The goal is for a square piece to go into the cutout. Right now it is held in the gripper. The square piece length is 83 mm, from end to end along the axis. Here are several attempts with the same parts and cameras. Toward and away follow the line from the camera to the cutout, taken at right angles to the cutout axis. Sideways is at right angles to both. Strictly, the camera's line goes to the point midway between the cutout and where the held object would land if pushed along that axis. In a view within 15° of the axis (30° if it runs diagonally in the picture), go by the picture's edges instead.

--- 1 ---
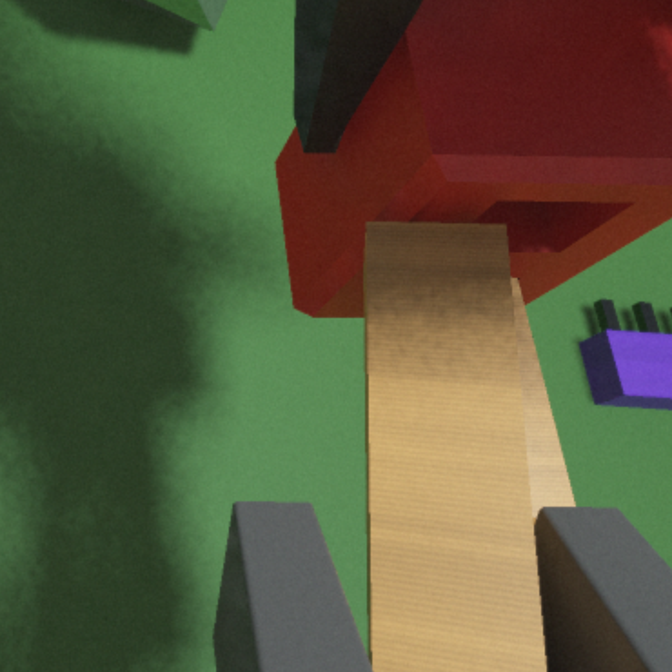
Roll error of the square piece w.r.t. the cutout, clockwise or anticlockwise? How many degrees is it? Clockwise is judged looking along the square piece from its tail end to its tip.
18° anticlockwise

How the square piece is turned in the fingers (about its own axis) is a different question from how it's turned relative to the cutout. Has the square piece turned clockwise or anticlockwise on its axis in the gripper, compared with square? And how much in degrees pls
18° anticlockwise

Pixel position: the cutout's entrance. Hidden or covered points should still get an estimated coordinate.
(530, 228)

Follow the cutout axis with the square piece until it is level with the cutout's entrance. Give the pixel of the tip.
(426, 236)

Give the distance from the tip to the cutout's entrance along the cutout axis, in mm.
1.5

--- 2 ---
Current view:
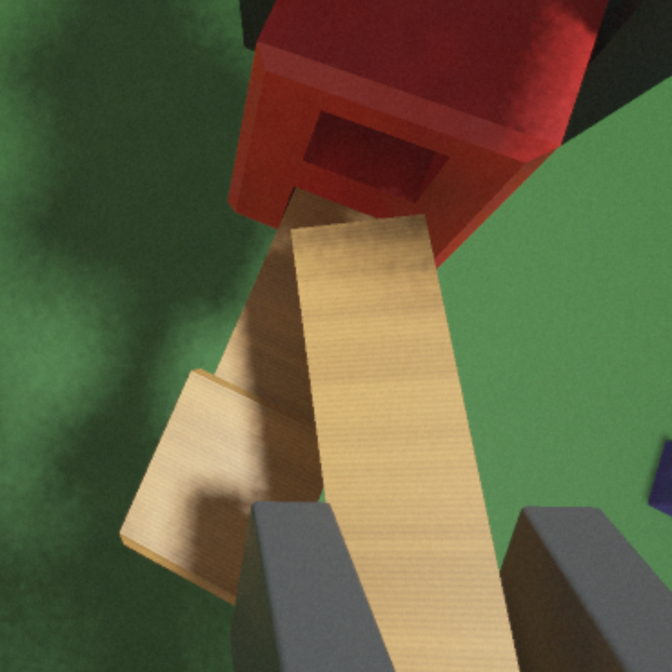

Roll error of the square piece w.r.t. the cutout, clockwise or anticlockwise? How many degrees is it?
13° anticlockwise

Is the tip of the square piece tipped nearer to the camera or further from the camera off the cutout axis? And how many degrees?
2° further

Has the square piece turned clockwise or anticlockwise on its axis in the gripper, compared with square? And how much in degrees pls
21° anticlockwise

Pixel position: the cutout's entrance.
(370, 158)

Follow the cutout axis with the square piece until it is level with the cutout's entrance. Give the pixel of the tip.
(389, 166)

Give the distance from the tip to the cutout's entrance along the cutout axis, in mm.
11.8

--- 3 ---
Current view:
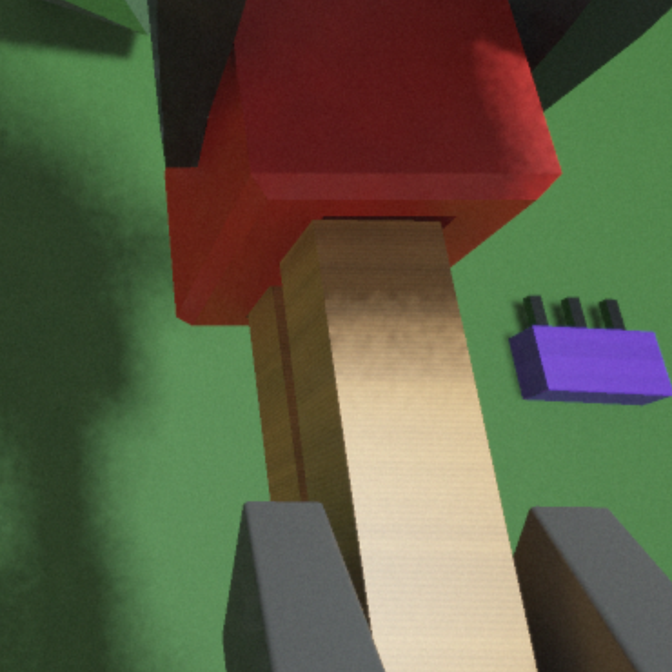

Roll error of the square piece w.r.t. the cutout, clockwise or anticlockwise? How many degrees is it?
0°

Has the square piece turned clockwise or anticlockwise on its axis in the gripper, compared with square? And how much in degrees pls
0°

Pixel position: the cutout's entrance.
(367, 240)

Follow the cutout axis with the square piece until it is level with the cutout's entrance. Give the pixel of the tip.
(354, 241)

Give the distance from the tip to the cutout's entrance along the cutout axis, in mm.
0.3

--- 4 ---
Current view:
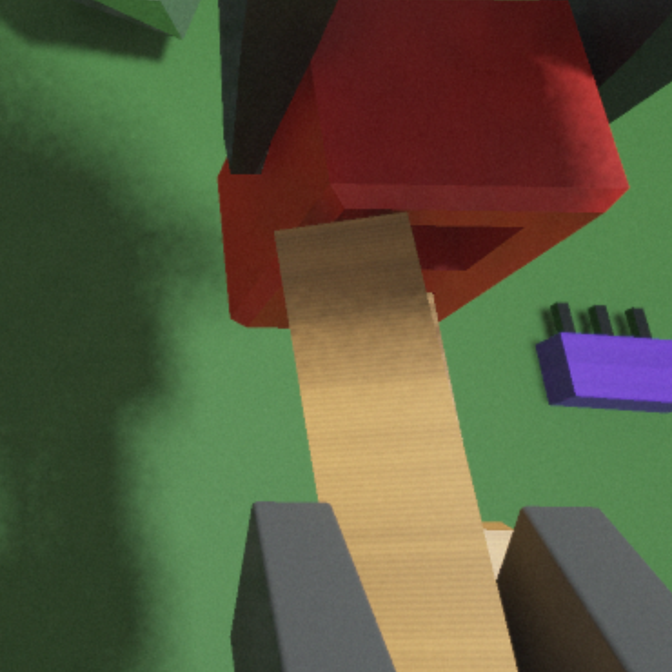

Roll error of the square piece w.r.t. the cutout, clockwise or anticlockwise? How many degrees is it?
19° anticlockwise

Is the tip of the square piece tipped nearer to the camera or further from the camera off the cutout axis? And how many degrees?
2° nearer

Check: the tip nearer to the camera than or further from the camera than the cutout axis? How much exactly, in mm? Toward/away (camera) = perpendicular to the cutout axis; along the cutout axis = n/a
9.7 mm nearer

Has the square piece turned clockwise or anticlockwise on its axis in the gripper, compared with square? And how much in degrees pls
19° anticlockwise

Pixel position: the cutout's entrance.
(432, 249)

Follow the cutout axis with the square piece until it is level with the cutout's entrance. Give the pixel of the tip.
(339, 234)

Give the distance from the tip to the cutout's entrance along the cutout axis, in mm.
1.0

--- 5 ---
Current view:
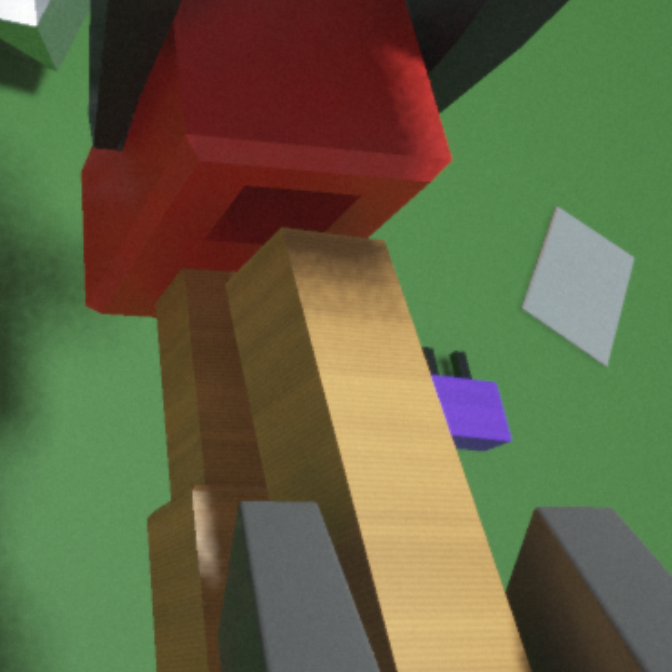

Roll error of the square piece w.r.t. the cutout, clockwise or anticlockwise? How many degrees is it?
8° clockwise

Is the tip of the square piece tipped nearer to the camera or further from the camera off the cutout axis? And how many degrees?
3° further

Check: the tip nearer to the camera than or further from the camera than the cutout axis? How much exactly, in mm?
0.9 mm further

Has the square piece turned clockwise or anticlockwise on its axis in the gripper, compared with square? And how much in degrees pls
17° clockwise

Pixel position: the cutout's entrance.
(278, 218)

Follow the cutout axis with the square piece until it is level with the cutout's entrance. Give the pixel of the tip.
(294, 219)

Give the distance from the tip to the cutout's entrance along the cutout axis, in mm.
6.5

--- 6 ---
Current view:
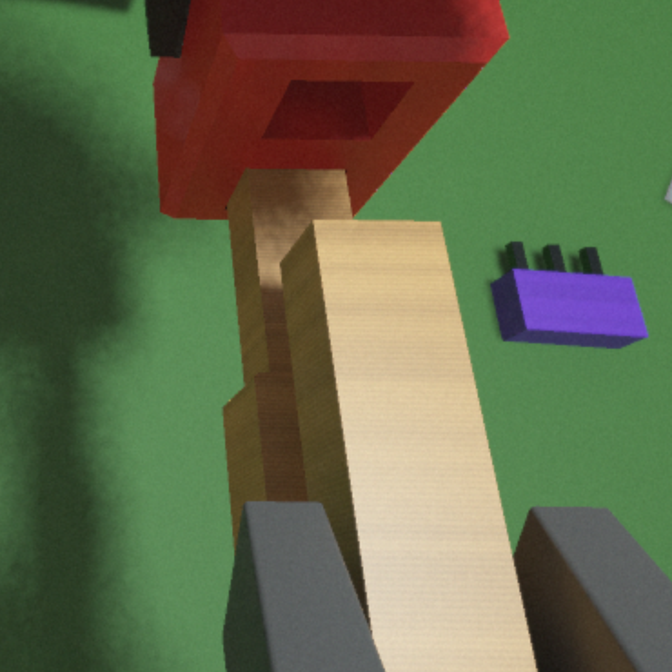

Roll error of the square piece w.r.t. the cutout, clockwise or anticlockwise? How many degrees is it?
0°

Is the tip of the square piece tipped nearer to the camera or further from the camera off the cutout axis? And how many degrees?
0°

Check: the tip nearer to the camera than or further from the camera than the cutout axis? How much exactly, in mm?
0.0 mm

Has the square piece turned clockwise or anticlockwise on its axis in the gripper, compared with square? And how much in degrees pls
0°

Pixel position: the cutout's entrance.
(333, 112)

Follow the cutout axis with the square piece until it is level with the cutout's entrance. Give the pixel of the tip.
(333, 112)

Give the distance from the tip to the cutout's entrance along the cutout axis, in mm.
19.3

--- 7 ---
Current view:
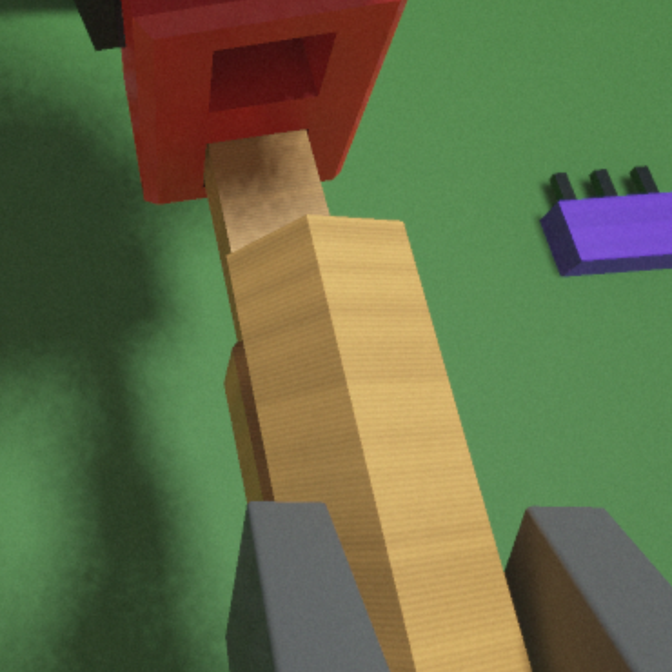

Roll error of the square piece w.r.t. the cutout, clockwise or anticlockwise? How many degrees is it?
32° clockwise

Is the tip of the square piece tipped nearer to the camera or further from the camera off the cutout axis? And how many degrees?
5° nearer

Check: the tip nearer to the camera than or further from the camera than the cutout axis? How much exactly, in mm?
0.1 mm nearer

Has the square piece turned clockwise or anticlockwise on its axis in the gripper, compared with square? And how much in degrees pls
24° clockwise

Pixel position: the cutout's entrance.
(268, 74)

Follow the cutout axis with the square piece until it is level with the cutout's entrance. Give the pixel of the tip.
(268, 74)

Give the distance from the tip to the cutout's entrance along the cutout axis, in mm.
24.8
